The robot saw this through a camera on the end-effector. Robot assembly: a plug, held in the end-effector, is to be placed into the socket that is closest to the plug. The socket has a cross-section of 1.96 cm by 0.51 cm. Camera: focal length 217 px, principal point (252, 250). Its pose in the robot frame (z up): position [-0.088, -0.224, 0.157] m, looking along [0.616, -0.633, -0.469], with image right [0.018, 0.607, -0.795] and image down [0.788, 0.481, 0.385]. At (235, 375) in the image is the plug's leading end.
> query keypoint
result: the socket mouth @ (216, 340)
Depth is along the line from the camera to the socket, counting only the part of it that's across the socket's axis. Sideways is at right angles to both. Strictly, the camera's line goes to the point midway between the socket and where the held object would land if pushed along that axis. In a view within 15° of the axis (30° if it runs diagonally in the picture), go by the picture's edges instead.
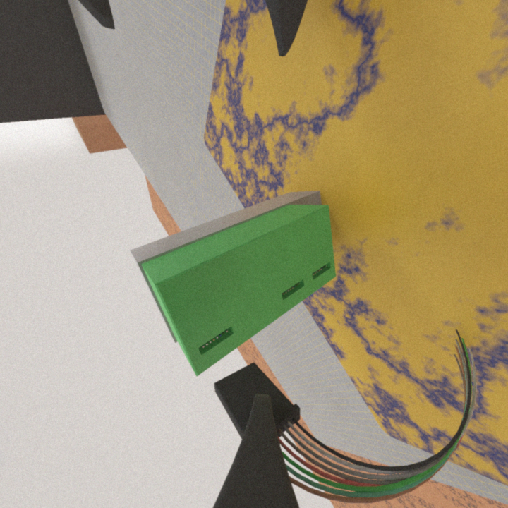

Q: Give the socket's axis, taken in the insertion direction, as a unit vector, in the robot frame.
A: [0.35, -0.94, 0.00]

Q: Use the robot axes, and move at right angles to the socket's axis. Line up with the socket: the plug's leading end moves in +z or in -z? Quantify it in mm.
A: 3.4 mm -z

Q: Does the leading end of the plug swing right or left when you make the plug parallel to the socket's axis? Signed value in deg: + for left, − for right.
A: 1.0

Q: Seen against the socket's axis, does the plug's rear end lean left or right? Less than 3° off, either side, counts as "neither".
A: neither

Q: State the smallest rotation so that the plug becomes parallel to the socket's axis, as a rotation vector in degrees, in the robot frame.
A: [-1, 0, -1]

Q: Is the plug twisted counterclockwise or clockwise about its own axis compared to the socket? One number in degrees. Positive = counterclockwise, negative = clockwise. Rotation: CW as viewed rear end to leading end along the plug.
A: -12.5

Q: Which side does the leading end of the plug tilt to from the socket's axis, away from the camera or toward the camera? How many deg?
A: 1.5° away

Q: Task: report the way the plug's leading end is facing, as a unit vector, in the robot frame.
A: [0.37, -0.93, -0.02]
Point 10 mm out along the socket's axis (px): (225, 351)
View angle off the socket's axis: 41.1°
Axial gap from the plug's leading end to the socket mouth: 24.8 mm
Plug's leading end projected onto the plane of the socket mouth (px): (211, 344)
